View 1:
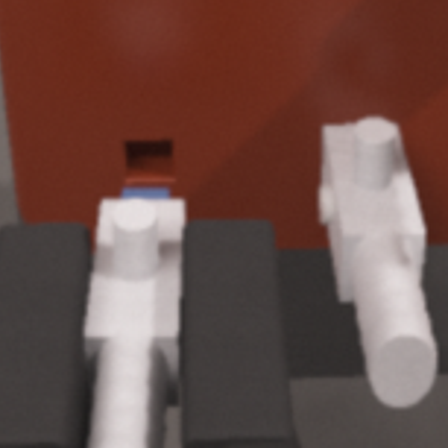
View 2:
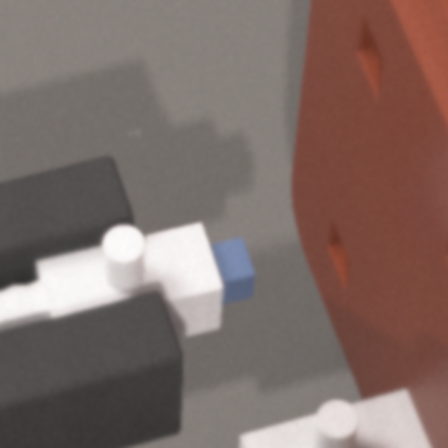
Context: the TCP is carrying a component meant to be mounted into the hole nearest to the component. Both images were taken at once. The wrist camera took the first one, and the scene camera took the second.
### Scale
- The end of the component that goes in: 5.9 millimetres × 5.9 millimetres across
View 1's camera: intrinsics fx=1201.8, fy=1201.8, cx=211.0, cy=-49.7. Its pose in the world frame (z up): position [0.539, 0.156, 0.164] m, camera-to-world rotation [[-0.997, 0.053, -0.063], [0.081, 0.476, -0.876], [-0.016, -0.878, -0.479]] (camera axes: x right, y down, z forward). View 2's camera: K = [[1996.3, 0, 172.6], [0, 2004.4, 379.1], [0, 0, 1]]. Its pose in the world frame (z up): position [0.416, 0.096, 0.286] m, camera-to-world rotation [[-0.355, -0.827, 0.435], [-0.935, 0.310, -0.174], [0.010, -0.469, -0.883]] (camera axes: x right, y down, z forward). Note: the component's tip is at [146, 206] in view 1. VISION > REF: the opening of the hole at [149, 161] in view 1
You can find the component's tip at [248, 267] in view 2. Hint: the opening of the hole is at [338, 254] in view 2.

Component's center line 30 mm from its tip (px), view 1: [131, 393]
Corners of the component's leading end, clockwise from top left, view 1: [122, 188], [168, 188], [170, 223], [124, 223]
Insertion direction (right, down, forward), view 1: [-0.02, -0.48, 0.88]
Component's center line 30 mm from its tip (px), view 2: [25, 320]
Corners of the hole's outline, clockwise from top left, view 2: [332, 220], [349, 261], [344, 287], [328, 246]
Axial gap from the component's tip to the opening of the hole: 12.9 mm
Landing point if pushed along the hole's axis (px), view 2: [340, 242]
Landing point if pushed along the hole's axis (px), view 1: [149, 143]
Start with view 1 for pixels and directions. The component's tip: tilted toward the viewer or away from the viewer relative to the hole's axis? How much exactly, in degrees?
0°
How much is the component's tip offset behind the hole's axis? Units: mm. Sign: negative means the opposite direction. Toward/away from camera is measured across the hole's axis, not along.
-3.0
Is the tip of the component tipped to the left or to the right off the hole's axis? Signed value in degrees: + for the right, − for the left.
2
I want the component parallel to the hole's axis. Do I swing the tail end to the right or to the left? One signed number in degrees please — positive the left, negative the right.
-2
